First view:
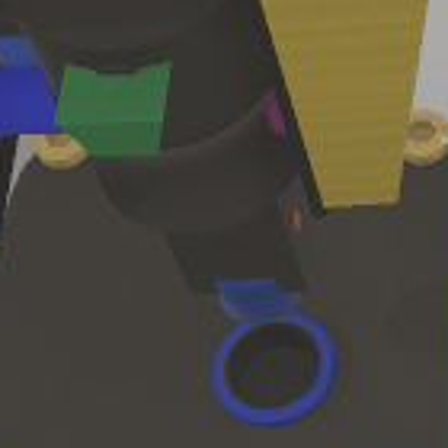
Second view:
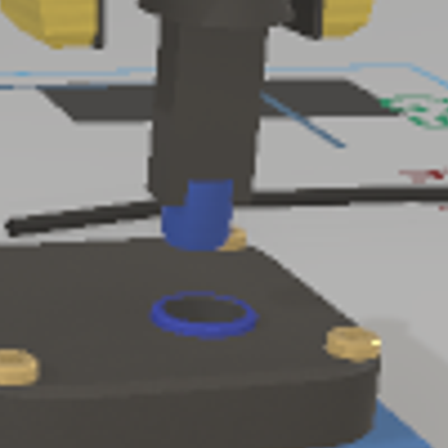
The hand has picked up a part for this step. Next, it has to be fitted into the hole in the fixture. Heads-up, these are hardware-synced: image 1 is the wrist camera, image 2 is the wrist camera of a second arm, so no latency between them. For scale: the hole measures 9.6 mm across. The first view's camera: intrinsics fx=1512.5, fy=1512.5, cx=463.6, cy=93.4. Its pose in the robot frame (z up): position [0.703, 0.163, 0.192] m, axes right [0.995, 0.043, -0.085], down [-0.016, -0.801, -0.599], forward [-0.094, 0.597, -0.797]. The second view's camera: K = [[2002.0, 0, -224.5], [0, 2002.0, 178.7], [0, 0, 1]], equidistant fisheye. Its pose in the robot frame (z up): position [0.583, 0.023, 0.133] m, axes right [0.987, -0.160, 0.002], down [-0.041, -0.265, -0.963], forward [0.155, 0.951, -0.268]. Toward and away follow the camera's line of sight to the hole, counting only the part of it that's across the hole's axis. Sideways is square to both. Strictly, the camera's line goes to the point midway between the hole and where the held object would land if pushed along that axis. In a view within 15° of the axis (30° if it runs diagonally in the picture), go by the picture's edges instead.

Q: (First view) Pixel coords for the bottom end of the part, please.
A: (263, 291)
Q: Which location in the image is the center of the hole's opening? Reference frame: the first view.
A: (272, 363)
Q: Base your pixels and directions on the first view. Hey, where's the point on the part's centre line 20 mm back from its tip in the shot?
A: (222, 188)
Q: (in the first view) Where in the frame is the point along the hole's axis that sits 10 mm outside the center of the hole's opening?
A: (253, 316)
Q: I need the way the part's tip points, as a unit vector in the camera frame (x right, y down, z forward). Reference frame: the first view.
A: [0.07, 0.56, 0.83]
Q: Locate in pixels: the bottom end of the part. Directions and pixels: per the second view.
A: (194, 240)
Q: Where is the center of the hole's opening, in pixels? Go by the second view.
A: (204, 309)
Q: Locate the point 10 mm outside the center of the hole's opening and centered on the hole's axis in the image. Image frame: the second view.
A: (209, 228)
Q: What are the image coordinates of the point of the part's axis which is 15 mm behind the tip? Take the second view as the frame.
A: (205, 120)
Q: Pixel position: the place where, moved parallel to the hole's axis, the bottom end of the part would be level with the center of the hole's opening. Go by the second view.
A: (190, 297)
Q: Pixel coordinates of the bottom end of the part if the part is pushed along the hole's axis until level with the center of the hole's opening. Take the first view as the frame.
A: (276, 325)
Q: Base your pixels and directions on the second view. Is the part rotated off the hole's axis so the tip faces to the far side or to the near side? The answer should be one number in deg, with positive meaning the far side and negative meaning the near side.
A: 2
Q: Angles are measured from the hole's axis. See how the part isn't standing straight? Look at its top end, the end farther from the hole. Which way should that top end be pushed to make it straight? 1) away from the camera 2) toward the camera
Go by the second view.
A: 1
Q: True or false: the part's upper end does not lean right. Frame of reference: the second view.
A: false
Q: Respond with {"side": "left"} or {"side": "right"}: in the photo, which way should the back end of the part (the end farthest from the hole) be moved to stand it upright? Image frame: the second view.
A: {"side": "left"}
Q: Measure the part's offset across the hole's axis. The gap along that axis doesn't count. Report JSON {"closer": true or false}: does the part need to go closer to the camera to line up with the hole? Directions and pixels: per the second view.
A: {"closer": true}
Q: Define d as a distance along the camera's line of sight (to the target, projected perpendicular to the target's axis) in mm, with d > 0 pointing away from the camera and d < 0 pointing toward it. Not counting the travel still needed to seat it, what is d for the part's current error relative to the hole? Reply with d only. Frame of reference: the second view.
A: 4.0
